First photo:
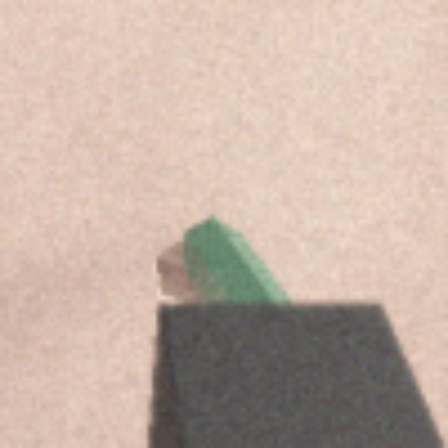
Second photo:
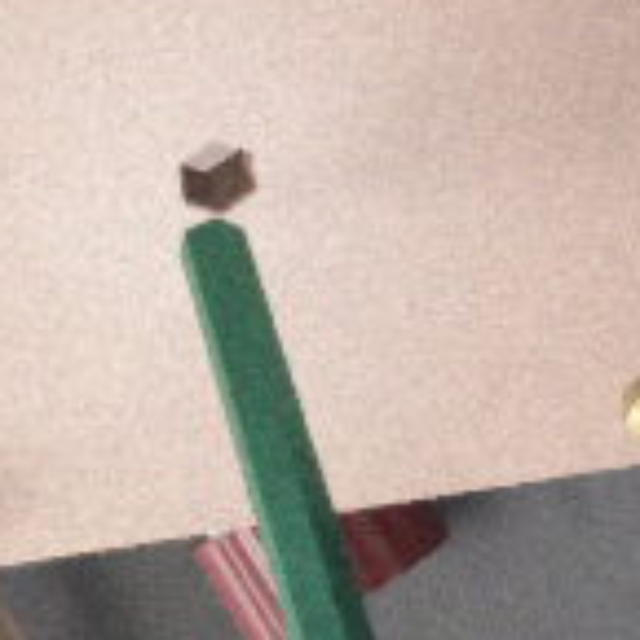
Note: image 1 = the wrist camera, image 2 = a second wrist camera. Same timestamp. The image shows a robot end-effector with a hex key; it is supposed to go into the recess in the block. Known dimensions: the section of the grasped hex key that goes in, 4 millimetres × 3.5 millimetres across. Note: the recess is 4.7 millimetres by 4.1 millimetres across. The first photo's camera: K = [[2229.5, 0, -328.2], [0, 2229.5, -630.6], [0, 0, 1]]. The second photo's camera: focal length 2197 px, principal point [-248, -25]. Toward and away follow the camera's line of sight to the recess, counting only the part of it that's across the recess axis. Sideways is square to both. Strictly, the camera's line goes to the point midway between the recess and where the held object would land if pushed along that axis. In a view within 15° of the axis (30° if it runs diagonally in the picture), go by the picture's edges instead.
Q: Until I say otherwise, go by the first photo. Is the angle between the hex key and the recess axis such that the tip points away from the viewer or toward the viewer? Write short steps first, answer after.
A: Tip at [212, 248]
10 mm back along its center line: [244, 295]
If it were straight, that would be at [251, 343]
The difference has a component of 42.5 px toward the viewer
At about 16.41 px/mm, that's 42.5 / 16.41 = 2.6 mm
Its back end leans asin(2.6 / 10) = 15° that way, so its tip points away from the viewer
Final answer: away

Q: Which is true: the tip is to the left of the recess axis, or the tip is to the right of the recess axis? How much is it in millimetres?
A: 1.7 mm right

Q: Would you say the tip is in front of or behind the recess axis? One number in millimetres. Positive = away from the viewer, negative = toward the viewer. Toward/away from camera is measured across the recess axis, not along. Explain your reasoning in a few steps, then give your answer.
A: The first photo: tip at [212, 248], recess at [191, 273]
The second photo: tip at [210, 238], recess at [219, 178]
Let g be the gap along the axis, d the offset away from the first photo's camera, and s the offset to the right in the first photo
s ≈ 1.7 mm
In the first photo it looks -0.9 mm out along the axis: 0.53 g + 0.85 d - 0.01 s = -0.9
In the second photo it looks 2.9 mm out along the axis: 0.54 g - 0.84 d - 0.03 s = 2.9
Solving: g = 2.0 mm, d = -2.3 mm
Final answer: -2.3

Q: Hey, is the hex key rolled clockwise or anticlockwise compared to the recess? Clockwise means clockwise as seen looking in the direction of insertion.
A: clockwise
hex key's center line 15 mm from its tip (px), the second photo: [274, 450]
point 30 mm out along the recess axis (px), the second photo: [364, 513]
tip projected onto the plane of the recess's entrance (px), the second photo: [203, 220]
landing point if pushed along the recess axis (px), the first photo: [205, 231]
